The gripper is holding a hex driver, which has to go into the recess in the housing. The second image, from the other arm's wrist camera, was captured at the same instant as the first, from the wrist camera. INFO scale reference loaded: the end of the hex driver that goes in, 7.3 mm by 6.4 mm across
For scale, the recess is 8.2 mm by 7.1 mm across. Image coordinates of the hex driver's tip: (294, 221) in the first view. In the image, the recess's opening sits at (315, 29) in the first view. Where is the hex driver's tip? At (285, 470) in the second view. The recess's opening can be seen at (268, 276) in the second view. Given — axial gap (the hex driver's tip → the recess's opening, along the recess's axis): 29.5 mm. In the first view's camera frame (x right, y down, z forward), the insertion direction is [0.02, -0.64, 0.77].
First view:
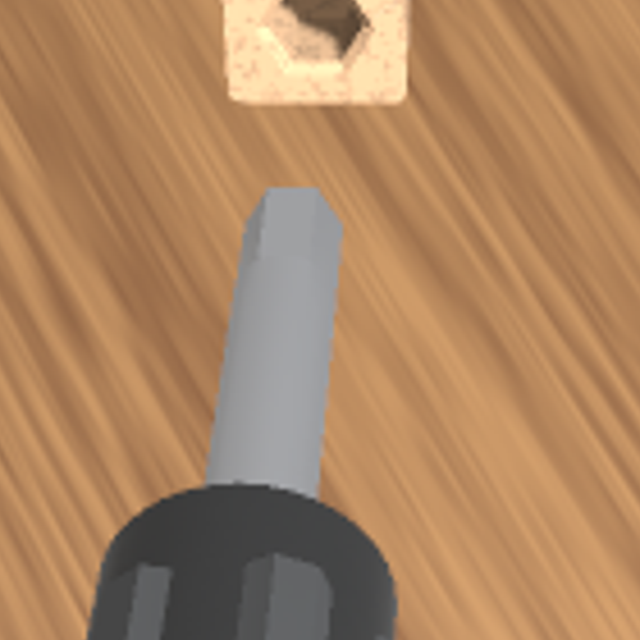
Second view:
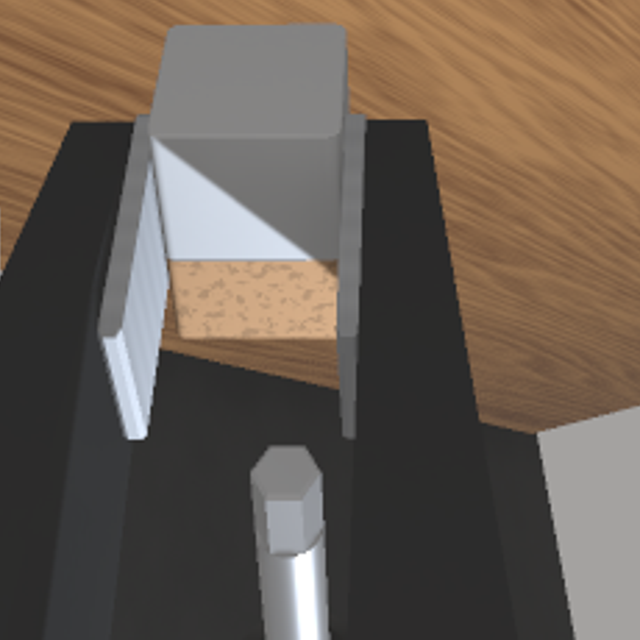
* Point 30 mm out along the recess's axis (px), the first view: (294, 224)
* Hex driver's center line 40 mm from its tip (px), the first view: (250, 574)
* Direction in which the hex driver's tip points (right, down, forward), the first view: [0.03, -0.64, 0.77]
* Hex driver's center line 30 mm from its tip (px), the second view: (296, 626)
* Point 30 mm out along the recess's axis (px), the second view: (285, 473)
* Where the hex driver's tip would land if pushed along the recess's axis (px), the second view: (268, 275)
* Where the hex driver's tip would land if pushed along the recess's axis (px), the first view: (314, 30)

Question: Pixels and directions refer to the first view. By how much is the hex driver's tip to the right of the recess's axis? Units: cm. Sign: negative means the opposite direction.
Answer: 0.0

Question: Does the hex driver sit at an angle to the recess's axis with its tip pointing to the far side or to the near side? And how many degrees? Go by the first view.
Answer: 0°
